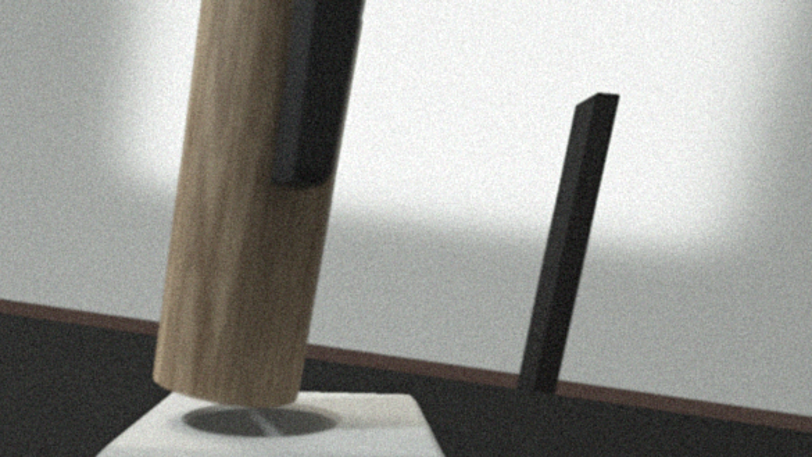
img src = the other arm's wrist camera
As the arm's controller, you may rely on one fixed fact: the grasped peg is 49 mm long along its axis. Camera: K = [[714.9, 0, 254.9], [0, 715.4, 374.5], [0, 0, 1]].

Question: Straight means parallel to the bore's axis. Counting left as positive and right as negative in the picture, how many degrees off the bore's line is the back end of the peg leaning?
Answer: -9°
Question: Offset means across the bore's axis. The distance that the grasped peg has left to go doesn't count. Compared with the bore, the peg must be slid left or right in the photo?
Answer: Right
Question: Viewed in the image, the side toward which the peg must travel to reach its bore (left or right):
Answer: Right
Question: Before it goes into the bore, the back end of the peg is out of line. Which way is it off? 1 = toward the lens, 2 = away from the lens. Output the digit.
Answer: 1
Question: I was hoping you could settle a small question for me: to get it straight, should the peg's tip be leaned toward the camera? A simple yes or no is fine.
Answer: Yes
